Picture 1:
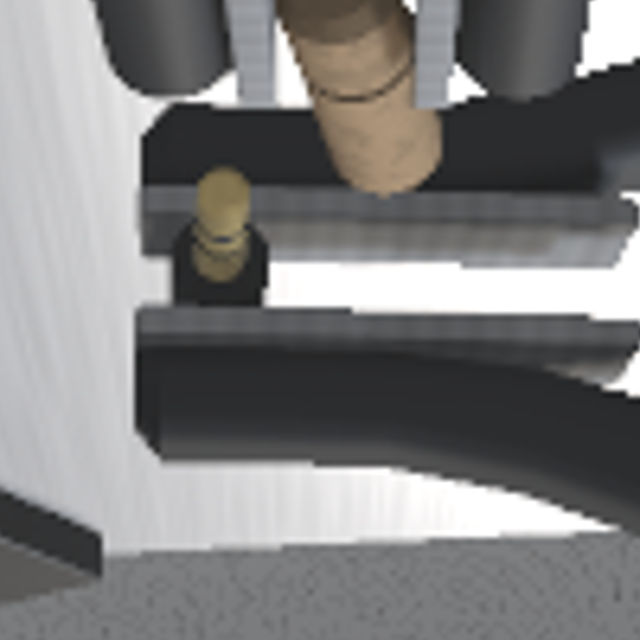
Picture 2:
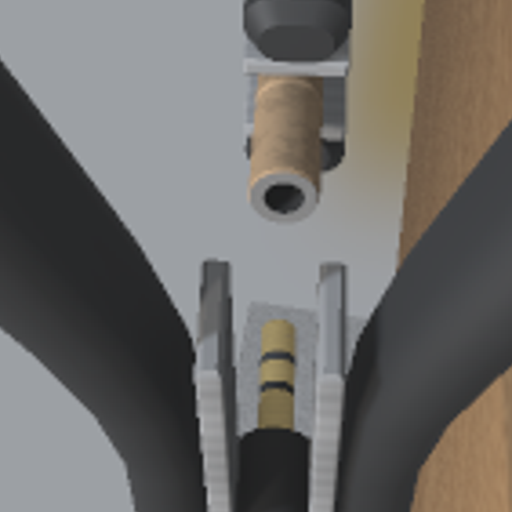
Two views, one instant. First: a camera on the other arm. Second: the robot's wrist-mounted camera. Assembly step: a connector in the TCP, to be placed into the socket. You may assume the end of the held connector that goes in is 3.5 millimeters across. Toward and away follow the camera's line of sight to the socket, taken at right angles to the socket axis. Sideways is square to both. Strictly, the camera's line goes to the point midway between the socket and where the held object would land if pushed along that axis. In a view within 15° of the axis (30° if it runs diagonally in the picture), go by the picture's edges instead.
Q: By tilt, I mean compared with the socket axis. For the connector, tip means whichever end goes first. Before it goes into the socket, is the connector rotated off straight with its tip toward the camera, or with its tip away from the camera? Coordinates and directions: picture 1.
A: It's rotated with its tip toward the camera.
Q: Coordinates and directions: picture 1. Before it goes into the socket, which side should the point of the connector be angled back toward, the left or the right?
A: It should be angled back toward the left.
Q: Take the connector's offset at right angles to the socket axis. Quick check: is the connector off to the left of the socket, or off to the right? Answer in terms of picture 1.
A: It's off to the left.
